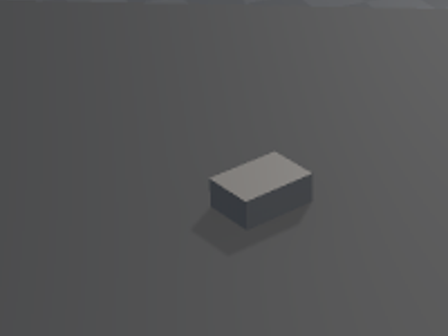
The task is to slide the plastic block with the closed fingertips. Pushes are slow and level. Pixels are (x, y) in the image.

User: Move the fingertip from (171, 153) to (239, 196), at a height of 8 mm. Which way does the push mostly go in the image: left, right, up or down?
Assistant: right

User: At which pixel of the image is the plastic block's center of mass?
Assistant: (261, 190)

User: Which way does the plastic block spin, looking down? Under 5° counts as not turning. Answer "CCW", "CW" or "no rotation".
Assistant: CCW
